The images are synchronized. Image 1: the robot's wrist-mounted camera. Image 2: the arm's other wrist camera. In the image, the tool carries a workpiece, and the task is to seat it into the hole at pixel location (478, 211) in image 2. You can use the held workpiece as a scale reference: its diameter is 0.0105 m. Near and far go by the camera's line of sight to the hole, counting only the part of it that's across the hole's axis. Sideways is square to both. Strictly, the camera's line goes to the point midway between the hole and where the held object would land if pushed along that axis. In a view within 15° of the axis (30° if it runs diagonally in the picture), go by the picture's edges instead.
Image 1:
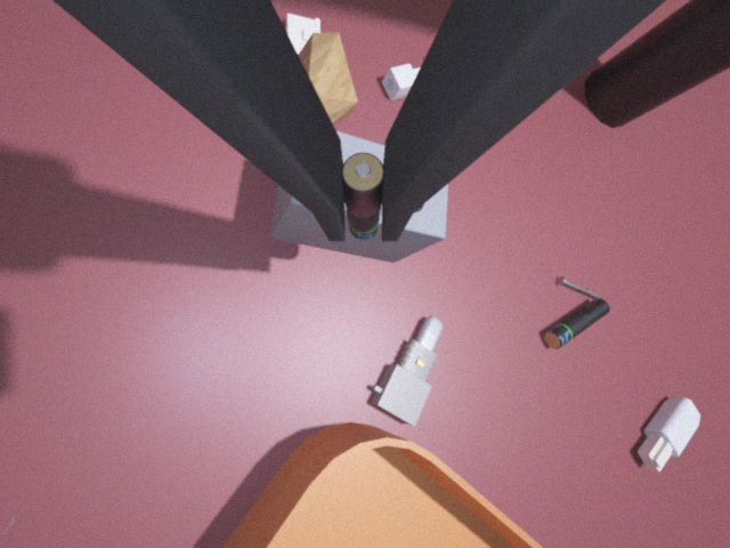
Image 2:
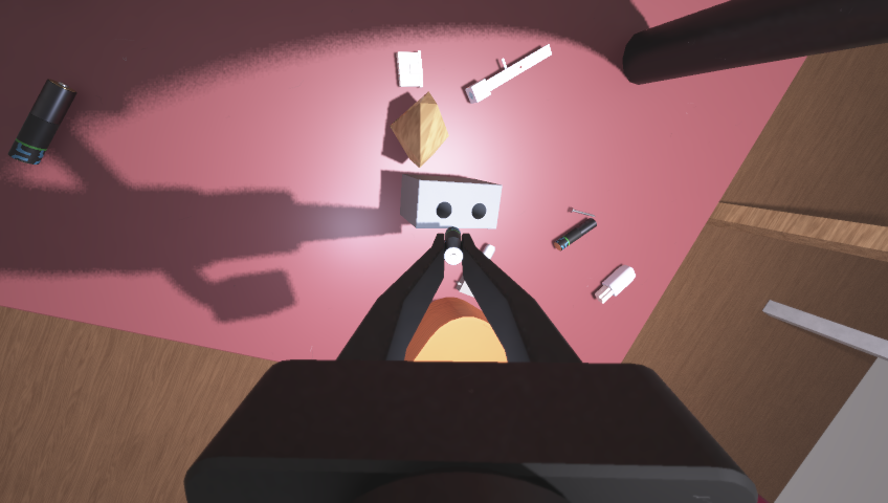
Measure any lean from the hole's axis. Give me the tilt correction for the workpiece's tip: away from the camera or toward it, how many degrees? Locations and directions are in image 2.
Toward the camera, 19°

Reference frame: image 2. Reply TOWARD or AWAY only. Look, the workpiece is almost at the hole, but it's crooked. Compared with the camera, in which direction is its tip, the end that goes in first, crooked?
AWAY

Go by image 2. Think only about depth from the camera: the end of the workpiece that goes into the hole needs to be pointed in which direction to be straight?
Toward the camera

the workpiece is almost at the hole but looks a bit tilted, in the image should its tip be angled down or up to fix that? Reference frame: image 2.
its tip should be angled down.

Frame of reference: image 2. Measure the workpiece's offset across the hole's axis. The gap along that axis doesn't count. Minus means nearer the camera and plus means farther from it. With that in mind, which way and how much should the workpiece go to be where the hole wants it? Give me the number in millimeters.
+10 mm

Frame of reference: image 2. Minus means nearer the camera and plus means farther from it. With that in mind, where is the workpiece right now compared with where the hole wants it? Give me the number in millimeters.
-10 mm

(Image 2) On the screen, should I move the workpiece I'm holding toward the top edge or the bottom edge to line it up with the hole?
top

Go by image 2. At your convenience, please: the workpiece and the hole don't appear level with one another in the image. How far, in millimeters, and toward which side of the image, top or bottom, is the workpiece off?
Toward the bottom, 22 mm

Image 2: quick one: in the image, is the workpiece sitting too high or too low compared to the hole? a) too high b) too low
b
